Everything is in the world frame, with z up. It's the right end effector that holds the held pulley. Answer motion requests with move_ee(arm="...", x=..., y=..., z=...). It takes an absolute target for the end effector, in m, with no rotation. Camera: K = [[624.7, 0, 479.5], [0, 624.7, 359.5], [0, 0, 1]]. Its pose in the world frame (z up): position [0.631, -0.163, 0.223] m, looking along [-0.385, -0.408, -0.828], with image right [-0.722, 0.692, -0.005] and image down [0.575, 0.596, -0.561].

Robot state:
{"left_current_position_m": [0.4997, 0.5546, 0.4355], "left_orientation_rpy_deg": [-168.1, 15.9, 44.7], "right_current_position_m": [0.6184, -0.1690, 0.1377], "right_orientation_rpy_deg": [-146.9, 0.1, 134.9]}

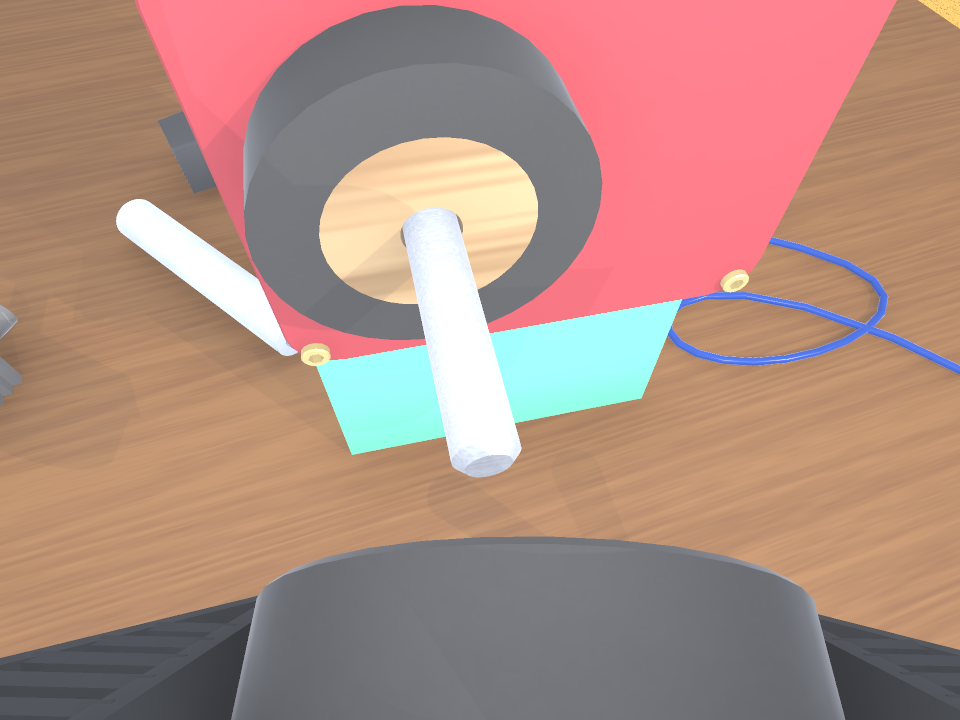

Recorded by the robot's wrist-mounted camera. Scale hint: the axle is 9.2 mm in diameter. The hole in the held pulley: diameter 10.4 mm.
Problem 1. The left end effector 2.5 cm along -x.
move_ee(arm="left", x=0.4747, y=0.5546, z=0.4355)
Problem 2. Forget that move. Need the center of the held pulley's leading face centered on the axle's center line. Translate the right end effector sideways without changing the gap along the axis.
move_ee(arm="right", x=0.6186, y=-0.1691, z=0.1382)
